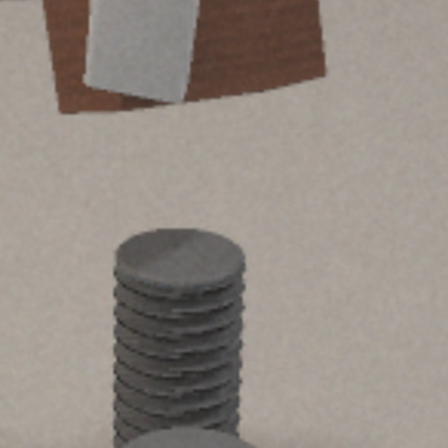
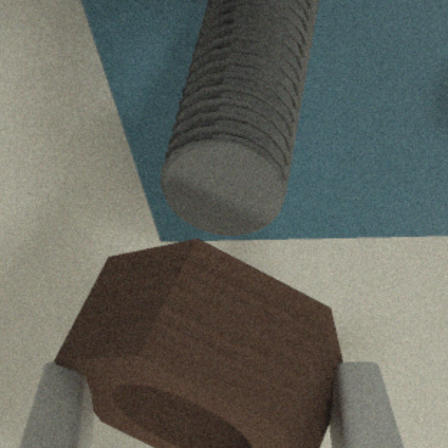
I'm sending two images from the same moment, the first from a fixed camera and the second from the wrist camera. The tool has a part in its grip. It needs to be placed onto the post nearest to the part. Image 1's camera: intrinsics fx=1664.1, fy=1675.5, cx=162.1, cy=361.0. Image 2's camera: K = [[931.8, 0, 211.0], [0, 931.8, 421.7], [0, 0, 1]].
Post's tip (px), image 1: (179, 252)
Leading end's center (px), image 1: (192, 95)
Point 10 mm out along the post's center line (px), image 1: (181, 188)
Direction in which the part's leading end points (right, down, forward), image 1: [0.14, 0.97, 0.20]
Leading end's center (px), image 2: (230, 317)
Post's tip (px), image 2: (221, 193)
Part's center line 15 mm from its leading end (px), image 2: (187, 411)
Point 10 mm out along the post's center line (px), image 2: (211, 240)
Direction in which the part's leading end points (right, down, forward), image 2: [0.39, -0.86, 0.32]
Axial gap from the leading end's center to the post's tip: 0.0258 m
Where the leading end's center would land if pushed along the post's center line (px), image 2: (256, 186)
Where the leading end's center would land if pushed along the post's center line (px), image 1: (188, 268)
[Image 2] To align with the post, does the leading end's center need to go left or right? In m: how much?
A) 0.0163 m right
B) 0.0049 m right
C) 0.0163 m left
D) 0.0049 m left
D
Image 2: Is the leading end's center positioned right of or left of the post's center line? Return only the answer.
Right
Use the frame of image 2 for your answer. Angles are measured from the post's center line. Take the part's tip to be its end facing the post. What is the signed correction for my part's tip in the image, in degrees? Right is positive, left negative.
-12°
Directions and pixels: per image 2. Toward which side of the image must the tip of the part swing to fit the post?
Left
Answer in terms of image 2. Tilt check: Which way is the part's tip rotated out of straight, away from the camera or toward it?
The tip is rotated 13° toward the camera.
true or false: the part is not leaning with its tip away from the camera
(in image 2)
true
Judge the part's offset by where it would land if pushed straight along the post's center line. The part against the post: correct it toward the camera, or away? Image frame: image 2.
away
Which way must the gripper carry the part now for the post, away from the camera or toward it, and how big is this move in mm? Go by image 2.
Away from the camera, 2.9 mm.
